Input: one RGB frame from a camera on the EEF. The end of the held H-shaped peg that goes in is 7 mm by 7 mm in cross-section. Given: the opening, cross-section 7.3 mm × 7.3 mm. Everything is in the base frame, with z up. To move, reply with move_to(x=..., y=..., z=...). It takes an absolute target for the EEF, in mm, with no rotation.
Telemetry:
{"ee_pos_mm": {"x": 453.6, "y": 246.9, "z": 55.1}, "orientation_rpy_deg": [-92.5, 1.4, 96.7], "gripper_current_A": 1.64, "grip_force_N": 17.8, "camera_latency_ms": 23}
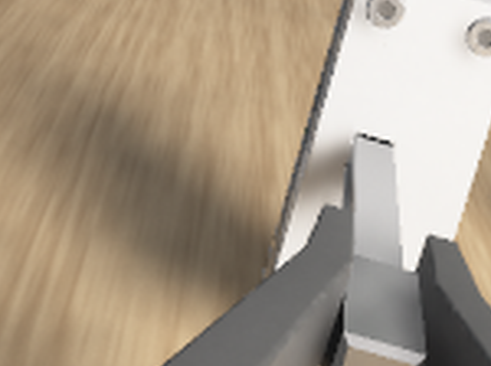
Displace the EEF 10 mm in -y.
move_to(x=453.6, y=236.9, z=55.1)
